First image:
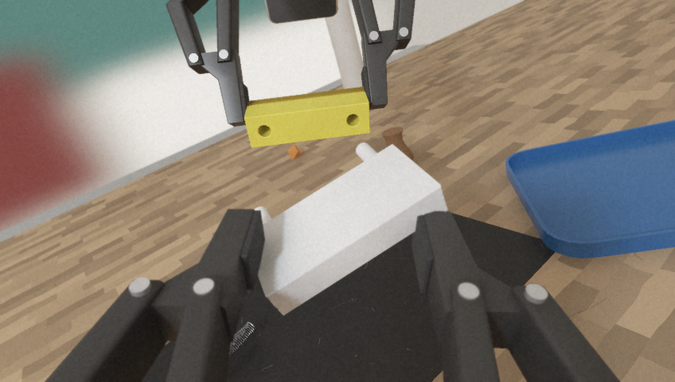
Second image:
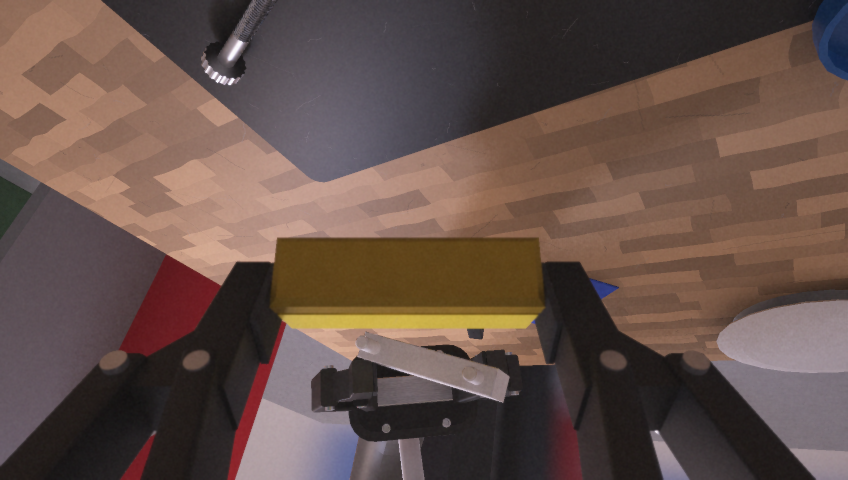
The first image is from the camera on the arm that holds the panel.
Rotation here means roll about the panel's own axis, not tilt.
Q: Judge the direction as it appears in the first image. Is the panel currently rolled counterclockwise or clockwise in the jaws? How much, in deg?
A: 23° counterclockwise
